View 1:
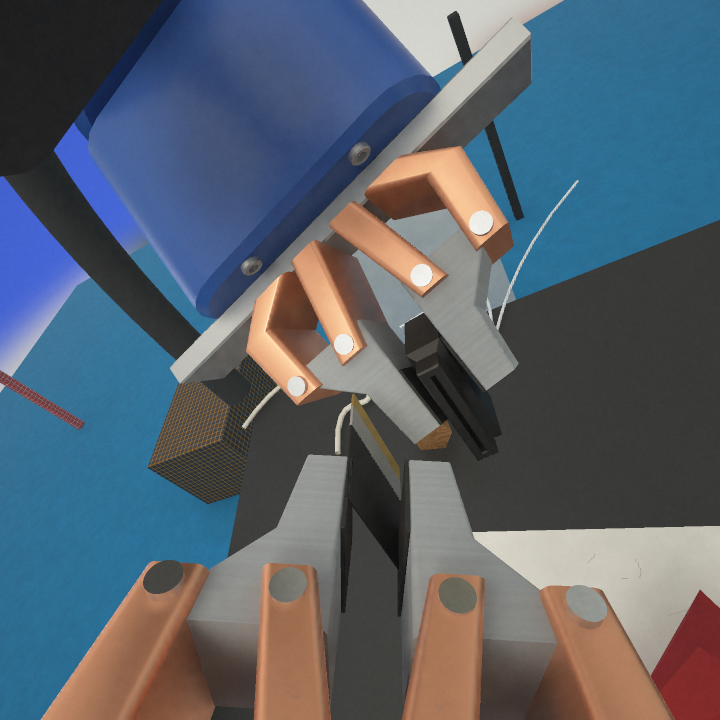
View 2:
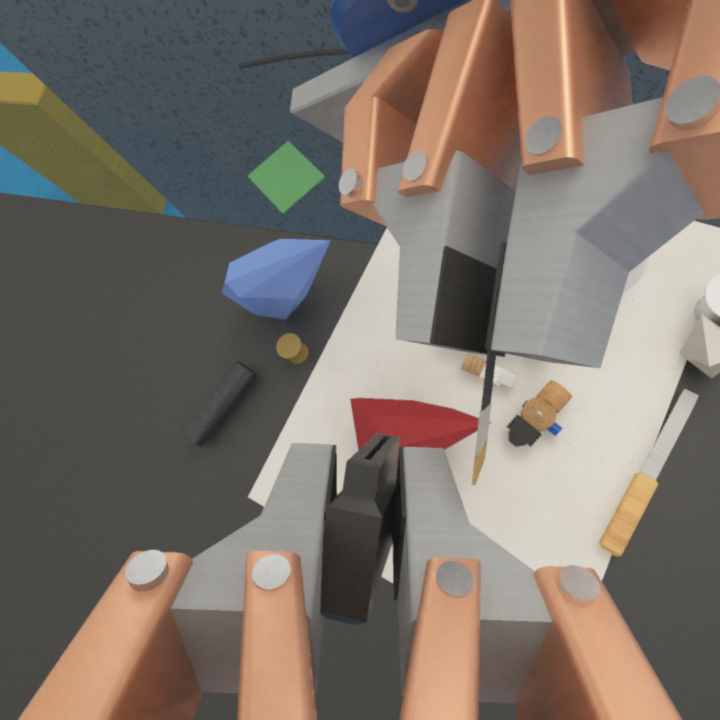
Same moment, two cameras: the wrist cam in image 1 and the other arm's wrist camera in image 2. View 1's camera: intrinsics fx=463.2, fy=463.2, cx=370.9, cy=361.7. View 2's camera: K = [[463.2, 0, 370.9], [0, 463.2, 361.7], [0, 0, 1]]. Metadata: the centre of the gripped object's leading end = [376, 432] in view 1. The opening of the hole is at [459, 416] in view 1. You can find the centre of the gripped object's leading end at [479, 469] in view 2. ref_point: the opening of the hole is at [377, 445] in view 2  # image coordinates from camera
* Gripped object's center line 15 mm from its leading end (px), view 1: [376, 484]
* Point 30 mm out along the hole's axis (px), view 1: [482, 538]
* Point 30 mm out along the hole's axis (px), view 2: [402, 274]
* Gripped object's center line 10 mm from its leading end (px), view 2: [486, 405]
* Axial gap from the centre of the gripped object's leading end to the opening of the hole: 0.2 mm
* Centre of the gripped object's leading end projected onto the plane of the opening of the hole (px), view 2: [479, 470]
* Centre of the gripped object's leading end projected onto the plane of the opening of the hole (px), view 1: [376, 432]
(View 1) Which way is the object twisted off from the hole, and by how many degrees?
Clockwise, 7.5°
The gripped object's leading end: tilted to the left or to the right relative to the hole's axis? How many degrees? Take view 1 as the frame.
2.1° left
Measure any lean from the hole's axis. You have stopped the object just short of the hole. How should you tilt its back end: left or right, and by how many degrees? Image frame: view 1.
Left, 2.1°
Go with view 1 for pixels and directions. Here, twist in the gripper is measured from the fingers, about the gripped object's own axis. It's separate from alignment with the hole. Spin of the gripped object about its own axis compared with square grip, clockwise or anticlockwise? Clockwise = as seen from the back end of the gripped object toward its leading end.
Anticlockwise
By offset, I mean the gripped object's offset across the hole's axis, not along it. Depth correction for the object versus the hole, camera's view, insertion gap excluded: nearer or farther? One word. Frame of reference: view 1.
nearer
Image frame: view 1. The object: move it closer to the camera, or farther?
Closer
